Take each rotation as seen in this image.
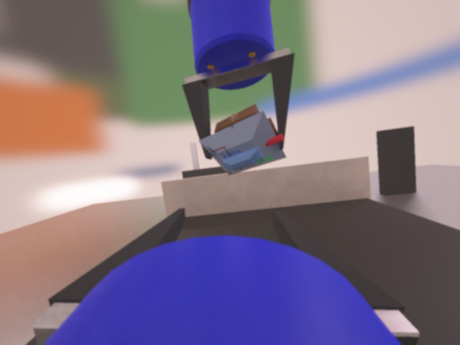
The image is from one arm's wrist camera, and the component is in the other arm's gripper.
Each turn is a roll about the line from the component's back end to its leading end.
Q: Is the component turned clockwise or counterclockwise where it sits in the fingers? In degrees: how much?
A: counterclockwise, 15°
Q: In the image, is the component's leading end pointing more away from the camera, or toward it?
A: toward
